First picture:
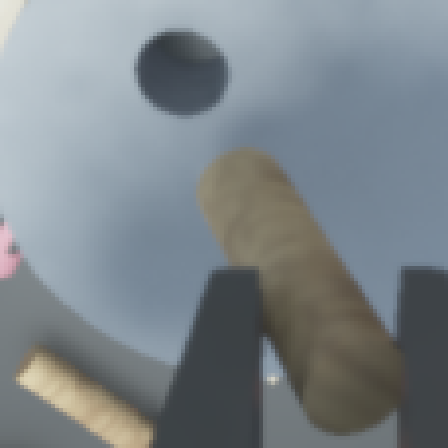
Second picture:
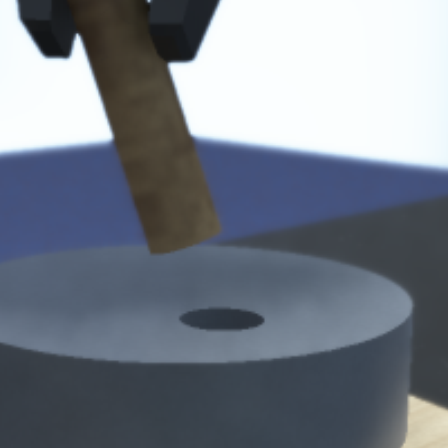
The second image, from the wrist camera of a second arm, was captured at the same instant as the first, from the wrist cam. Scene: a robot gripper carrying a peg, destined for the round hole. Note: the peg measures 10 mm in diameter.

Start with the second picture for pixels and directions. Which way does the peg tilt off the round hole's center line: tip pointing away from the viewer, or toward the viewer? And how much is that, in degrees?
2° toward

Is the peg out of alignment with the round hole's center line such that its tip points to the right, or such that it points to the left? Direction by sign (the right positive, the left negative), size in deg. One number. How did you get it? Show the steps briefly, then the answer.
Tip at (186, 241)
30 mm back along its center line: (115, 22)
If it were straight, that would be at (189, 11)
The difference has a component of 74.1 px to the left
At about 7.8 px/mm, that's 74.1 / 7.8 = 9.5 mm
Its back end leans asin(9.5 / 30) = 18° that way, so its tip points to the right
Final answer: 18

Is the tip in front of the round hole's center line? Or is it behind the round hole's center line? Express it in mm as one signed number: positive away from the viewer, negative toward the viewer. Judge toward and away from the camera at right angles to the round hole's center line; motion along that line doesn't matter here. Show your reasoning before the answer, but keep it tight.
The second picture: tip at (186, 241), round hole at (221, 319)
The first picture: tip at (241, 188), round hole at (182, 73)
Let g be the gap along the axis, d the offset away from the second picture's camera, and s the offset to the right in the second picture
s ≈ -4.7 mm
In the second picture it looks 10.1 mm out along the axis: 0.96 g + 0.27 d = 10.1
In the first picture it looks 10.6 mm out along the axis: 0.44 g + 0.82 d + 0.37 s = 10.6
Solving: g = 7.4 mm, d = 11.1 mm
Final answer: 11.1
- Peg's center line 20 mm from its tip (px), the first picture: (296, 283)
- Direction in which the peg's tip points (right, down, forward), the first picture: [-0.33, -0.51, 0.80]
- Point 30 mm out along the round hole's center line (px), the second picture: (226, 76)
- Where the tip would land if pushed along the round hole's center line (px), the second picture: (185, 296)
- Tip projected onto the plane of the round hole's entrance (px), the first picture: (244, 155)

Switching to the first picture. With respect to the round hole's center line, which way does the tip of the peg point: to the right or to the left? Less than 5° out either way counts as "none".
Left

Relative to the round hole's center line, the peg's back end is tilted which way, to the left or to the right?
Right
